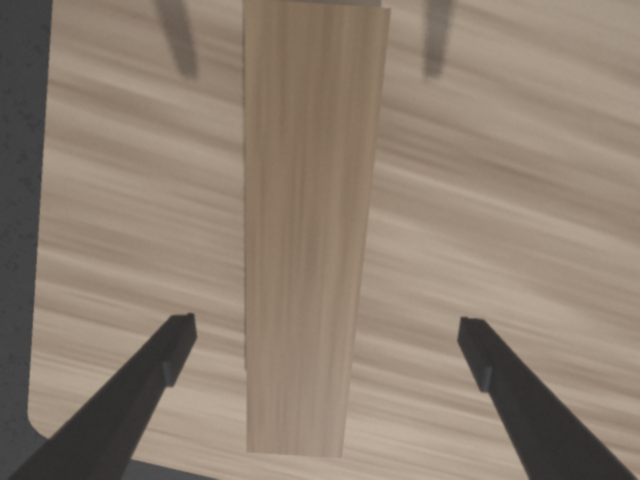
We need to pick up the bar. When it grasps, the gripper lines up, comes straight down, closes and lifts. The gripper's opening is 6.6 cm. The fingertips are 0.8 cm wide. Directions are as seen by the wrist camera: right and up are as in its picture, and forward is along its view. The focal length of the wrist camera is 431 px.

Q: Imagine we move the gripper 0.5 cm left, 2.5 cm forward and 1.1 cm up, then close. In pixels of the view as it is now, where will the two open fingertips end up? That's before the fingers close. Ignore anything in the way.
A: [205, 275] and [417, 277]

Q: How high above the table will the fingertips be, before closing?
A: 2.3 cm

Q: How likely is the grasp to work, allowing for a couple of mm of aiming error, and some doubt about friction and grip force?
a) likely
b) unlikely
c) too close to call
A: b
